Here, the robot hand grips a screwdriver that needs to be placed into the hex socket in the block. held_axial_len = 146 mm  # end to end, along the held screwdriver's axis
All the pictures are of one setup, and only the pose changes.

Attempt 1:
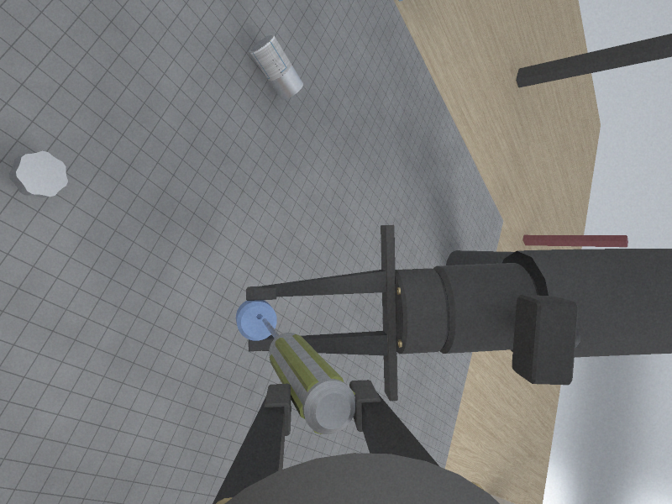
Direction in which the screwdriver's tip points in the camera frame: [-0.30, -0.05, 0.95]

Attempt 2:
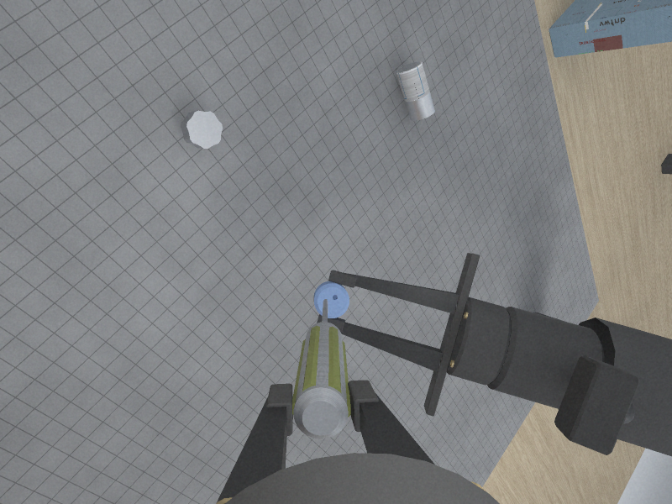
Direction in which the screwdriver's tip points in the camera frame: [-0.01, -0.15, 0.99]
